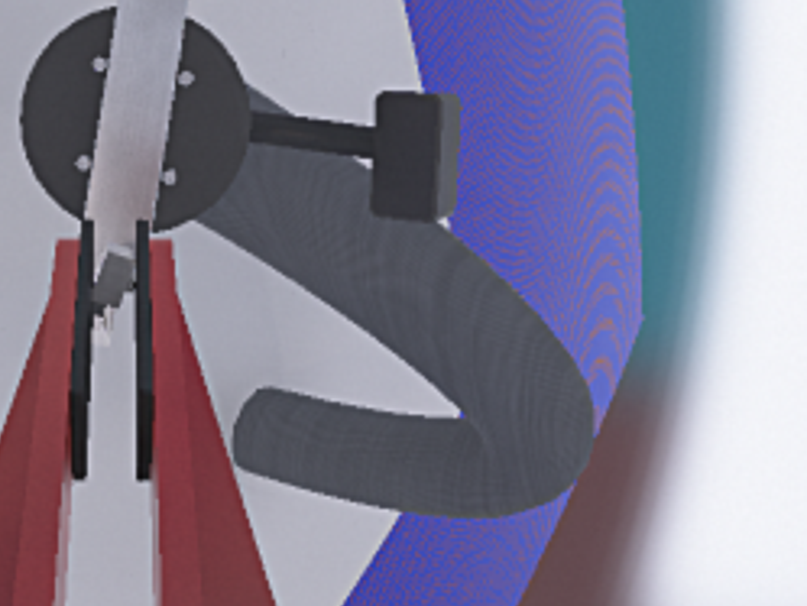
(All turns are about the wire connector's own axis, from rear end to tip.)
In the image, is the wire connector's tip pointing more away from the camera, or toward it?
Away
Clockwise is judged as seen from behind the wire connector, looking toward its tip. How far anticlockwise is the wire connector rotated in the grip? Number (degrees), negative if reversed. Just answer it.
-20
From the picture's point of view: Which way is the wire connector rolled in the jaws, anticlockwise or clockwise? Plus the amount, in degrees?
Clockwise, 20°
